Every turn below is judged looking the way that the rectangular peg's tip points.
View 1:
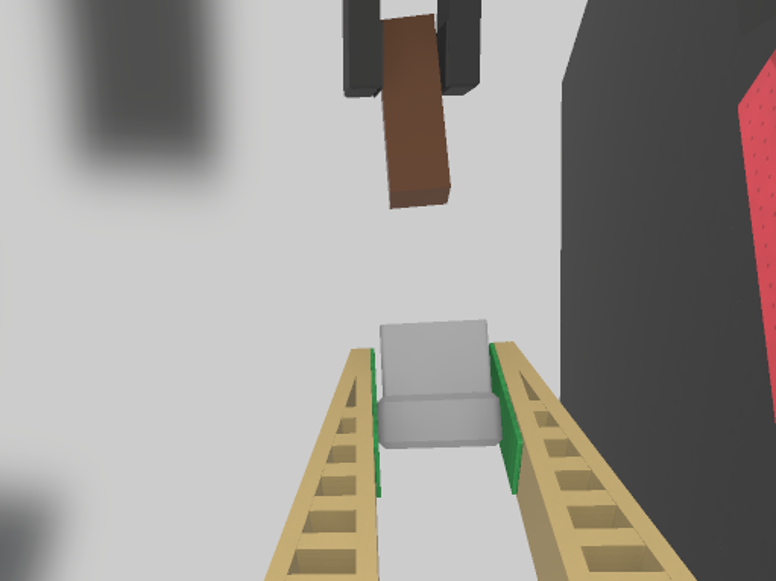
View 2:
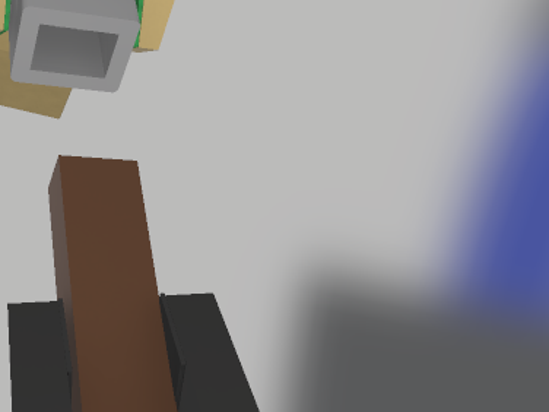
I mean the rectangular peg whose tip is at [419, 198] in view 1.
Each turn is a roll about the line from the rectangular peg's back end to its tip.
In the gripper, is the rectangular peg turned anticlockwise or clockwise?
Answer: clockwise
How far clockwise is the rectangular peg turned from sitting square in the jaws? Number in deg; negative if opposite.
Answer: +9
